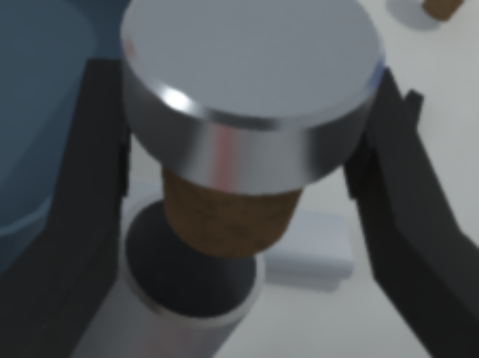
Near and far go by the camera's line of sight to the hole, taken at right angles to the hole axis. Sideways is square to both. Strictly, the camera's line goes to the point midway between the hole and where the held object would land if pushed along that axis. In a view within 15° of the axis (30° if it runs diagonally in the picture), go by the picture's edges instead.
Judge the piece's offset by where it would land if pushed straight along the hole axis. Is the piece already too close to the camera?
No
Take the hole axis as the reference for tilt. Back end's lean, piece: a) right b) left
b
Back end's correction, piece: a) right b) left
a
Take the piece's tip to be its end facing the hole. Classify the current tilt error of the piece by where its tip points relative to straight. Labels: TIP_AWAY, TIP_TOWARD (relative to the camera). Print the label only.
TIP_AWAY
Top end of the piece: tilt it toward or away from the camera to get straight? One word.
away
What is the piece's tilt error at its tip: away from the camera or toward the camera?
The tip is off by 7.2° away from the camera.
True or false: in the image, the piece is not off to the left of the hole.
True
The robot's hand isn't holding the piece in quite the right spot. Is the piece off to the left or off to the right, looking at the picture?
It's off to the right.
